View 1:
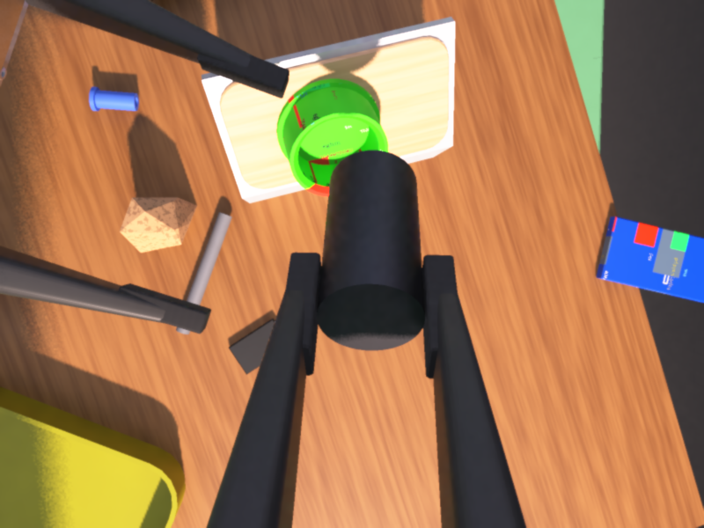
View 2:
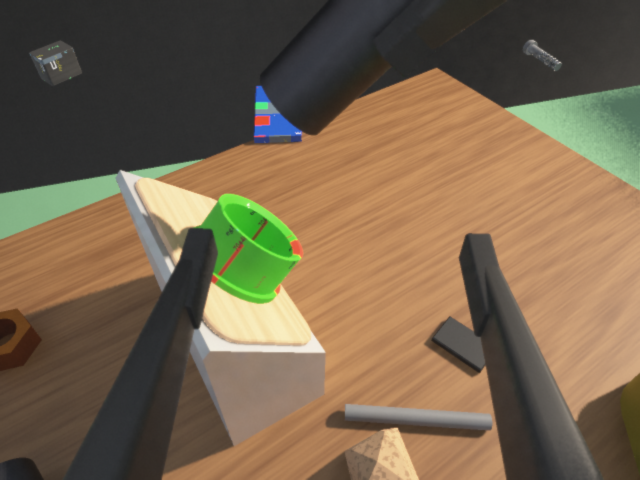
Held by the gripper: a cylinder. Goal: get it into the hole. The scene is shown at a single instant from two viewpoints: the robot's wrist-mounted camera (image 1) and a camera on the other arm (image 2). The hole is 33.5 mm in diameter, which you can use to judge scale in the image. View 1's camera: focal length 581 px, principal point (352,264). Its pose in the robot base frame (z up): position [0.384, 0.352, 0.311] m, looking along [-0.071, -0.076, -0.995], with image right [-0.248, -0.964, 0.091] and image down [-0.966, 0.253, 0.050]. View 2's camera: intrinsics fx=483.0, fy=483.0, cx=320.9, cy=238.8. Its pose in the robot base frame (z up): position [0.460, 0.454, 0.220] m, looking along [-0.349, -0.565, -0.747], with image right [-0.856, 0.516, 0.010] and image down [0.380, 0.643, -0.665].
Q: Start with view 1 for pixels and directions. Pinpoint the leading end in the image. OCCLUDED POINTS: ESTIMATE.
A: (373,185)
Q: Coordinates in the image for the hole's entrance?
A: (340,157)
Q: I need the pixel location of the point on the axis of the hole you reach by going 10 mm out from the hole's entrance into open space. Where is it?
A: (345,172)
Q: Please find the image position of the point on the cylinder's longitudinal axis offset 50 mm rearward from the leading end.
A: (370,309)
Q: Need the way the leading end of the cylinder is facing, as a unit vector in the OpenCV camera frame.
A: [0.04, -0.73, 0.68]
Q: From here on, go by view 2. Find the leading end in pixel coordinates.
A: (291,103)
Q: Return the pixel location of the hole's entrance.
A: (262,226)
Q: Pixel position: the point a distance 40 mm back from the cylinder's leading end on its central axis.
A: (379,15)
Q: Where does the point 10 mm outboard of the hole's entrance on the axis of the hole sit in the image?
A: (276,207)
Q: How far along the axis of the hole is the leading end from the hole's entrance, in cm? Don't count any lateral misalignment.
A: 4.7 cm
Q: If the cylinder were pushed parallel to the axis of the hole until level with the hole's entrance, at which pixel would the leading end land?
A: (216,208)
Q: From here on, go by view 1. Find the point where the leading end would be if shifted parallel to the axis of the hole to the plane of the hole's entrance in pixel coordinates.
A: (339,107)
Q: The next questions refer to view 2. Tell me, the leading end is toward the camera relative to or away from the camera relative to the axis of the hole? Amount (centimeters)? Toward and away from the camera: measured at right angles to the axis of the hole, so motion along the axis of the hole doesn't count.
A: toward, 1.4 cm
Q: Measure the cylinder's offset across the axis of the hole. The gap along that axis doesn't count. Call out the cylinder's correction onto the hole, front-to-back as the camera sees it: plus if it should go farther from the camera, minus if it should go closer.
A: +14 mm
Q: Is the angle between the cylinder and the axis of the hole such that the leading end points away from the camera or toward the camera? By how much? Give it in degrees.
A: away, 13 degrees
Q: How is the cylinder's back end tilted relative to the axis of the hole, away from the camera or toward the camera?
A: toward
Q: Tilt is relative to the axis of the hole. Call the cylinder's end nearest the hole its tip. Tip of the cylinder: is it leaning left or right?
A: Left.
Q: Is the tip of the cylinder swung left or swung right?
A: It's swung left.
